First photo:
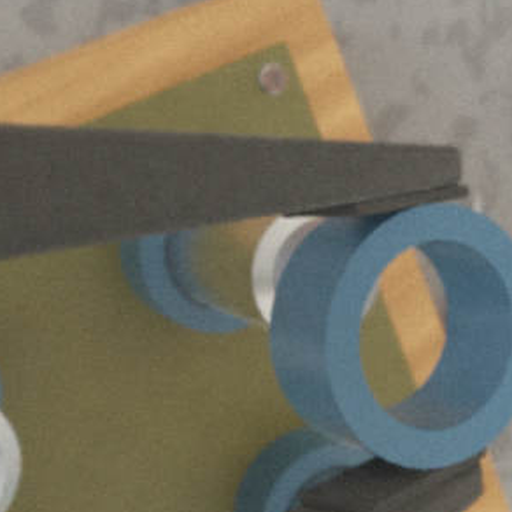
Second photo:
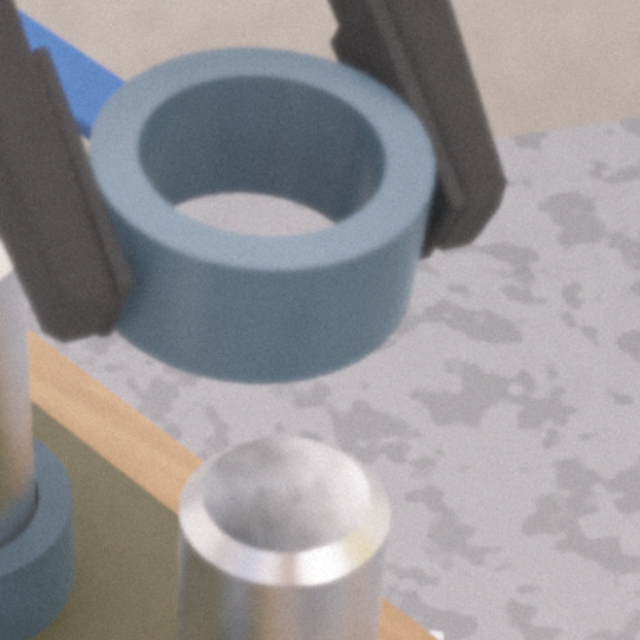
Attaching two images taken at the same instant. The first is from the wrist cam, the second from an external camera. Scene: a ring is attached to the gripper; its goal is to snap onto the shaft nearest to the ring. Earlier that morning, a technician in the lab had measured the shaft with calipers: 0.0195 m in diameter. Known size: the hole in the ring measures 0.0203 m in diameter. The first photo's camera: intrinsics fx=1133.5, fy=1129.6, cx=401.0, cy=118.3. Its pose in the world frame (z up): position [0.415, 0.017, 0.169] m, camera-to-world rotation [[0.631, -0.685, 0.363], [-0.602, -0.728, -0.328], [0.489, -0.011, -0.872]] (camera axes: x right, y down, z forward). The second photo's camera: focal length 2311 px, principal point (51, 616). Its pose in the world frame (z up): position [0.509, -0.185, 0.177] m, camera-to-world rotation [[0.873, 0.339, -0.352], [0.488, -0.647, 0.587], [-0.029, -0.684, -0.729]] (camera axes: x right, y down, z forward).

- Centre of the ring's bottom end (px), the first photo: (376, 322)
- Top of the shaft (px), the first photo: (324, 273)
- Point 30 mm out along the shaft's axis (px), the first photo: (439, 302)
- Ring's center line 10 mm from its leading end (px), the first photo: (425, 331)
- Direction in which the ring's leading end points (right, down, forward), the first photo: [-0.55, 0.04, 0.83]
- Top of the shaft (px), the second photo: (285, 493)
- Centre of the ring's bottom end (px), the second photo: (247, 271)
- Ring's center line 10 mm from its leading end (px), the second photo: (258, 179)
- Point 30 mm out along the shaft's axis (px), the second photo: (301, 229)
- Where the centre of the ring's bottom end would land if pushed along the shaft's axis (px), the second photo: (239, 469)
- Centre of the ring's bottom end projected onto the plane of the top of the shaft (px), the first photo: (295, 296)

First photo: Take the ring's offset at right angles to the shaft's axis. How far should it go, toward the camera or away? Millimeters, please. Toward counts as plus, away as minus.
-3.3 mm

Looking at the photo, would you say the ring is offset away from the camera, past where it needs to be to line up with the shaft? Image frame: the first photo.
No

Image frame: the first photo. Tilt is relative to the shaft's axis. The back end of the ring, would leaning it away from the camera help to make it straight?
No

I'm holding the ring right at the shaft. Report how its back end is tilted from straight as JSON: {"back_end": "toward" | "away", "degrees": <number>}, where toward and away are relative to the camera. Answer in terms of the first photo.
{"back_end": "away", "degrees": 3}

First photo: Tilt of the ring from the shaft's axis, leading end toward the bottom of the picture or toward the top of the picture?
Down

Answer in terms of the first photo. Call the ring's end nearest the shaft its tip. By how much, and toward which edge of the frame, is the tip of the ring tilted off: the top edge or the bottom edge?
3° toward the bottom edge

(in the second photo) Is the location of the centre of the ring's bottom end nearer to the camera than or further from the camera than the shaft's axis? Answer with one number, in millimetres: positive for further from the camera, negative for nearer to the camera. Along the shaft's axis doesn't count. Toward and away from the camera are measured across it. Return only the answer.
+2.9

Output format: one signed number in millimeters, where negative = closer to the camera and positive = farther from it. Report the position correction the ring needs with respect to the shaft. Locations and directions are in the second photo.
-2.9
